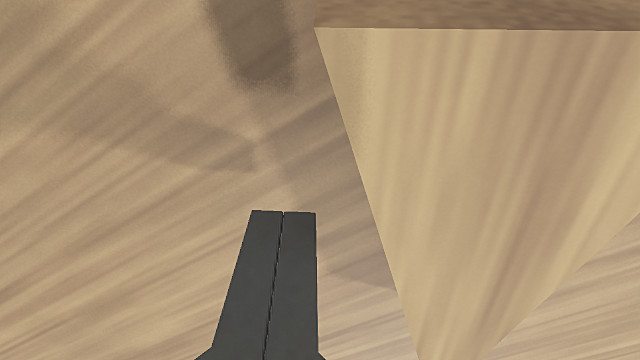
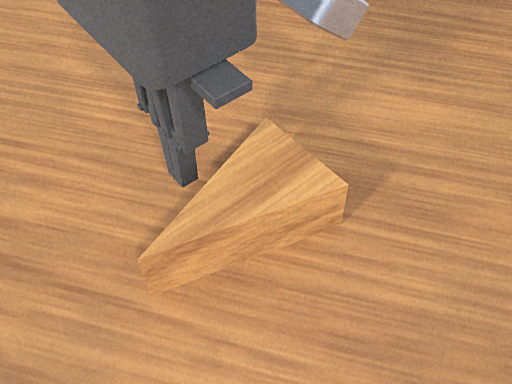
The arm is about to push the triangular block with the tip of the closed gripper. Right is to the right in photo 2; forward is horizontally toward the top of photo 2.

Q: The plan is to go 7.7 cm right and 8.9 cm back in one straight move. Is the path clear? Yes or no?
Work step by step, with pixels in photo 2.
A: Path of the gripper's tip: (183, 175) to (316, 303)
Height above the table: 2.2 cm to 2.2 cm
After 1.8 cm, a finger hits the triangular block at (213, 176).
Answer: No
